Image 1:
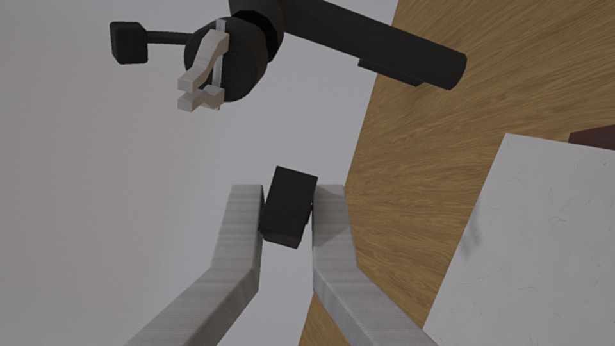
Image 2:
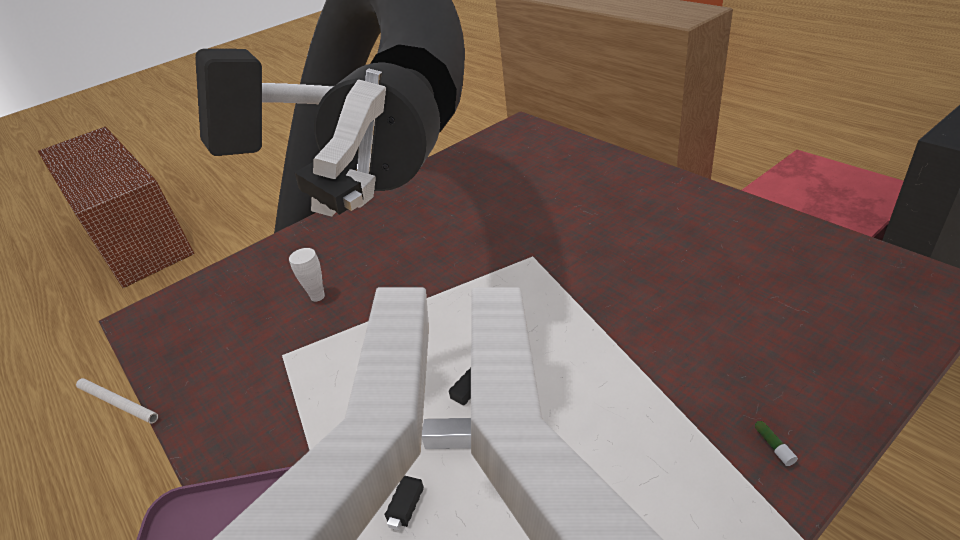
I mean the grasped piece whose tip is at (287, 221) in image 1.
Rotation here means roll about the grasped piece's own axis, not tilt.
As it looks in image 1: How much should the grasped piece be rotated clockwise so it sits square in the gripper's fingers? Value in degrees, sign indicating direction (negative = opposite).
-15
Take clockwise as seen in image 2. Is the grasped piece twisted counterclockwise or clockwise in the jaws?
Counterclockwise
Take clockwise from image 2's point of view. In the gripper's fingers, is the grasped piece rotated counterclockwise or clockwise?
Counterclockwise
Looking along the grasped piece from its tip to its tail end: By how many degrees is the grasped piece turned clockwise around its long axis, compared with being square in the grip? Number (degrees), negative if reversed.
-15
